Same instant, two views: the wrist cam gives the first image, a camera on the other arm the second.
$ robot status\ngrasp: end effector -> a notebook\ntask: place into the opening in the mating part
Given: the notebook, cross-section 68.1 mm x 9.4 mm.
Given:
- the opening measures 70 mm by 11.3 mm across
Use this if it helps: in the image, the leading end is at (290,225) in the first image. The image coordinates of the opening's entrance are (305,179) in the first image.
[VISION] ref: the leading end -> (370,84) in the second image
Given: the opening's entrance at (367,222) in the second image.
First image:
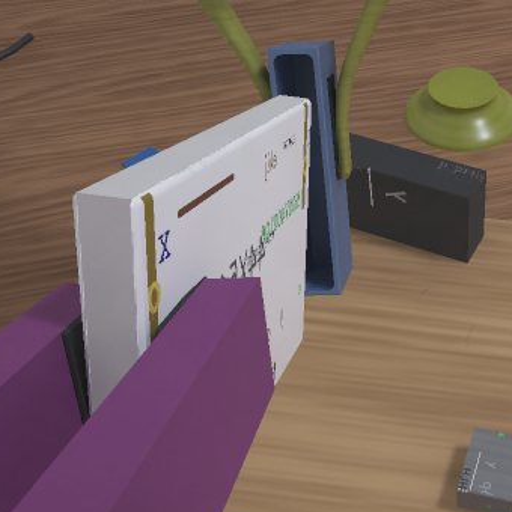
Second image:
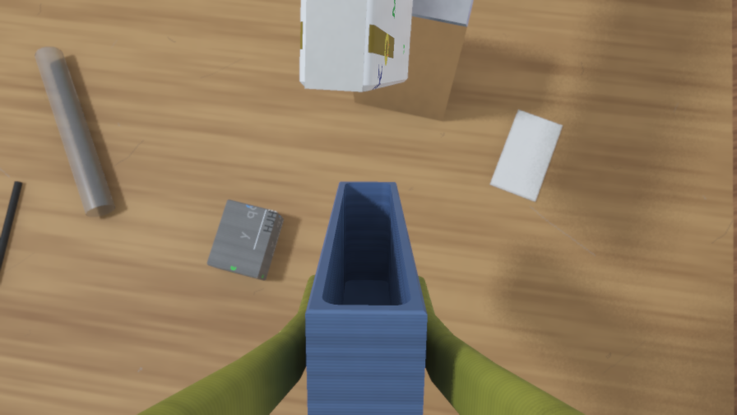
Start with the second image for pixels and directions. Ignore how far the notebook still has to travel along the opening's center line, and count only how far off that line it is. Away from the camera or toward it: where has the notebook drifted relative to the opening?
Away from it

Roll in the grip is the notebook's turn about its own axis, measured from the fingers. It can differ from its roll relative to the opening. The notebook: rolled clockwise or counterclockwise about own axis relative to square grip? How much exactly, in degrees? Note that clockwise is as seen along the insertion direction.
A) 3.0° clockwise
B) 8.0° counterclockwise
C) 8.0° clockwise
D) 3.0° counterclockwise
C

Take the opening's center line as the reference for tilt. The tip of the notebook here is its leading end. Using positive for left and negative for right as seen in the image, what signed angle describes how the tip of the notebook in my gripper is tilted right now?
2.3°

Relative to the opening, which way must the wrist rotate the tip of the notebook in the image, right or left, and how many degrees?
Right, 2.3 degrees

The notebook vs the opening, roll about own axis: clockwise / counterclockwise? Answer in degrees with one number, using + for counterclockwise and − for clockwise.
-8.0

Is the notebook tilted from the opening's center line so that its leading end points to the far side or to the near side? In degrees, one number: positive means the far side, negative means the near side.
-0.1
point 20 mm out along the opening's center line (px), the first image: (292,194)
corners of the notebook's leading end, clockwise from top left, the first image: (278,96), (309,100), (300,339), (273,336)
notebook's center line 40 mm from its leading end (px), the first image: (248,271)
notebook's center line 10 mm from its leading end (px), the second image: (373,28)
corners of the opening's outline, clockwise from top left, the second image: (345,182), (390,182), (412,305), (320,304)
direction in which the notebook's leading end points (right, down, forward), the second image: [-0.05, 0.96, 0.26]
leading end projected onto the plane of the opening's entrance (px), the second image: (368,212)
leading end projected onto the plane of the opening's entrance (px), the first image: (307,203)
